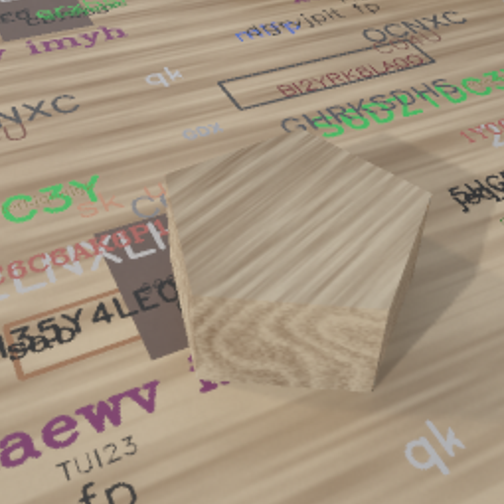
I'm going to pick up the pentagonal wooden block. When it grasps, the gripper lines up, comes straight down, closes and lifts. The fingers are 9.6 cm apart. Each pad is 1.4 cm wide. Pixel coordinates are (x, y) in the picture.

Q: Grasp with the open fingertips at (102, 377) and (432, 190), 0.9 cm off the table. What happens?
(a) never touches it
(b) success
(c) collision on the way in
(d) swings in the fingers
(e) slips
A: b
